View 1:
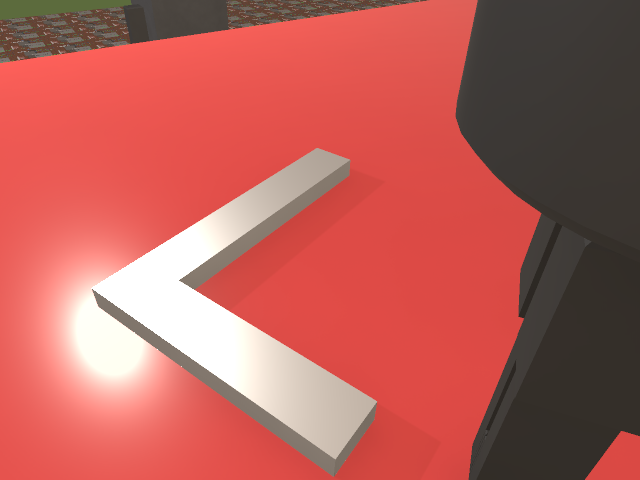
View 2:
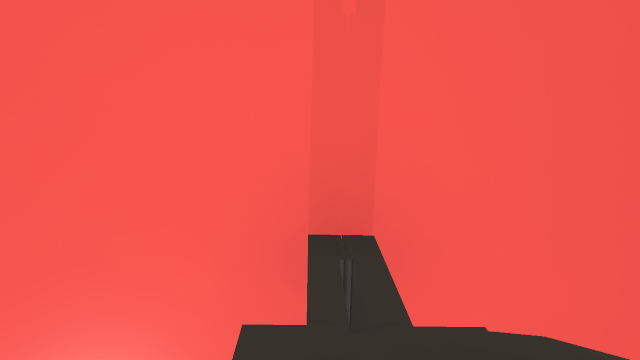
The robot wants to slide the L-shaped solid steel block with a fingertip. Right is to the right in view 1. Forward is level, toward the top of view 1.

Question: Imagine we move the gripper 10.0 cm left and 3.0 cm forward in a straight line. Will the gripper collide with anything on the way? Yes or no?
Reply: Yes
